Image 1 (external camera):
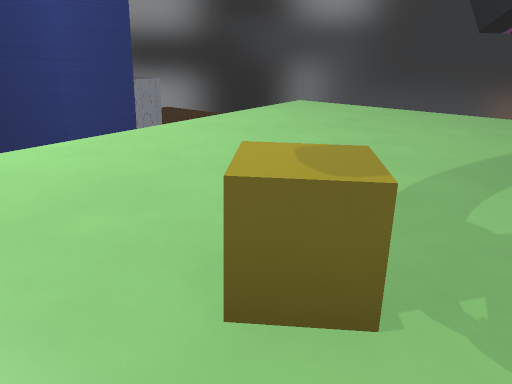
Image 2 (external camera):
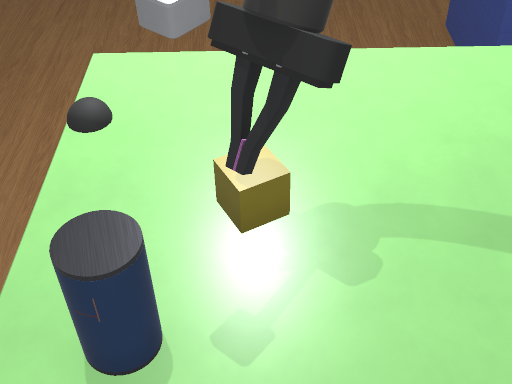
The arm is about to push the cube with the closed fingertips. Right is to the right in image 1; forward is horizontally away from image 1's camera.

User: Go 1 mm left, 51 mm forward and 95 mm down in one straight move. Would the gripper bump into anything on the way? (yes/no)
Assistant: yes
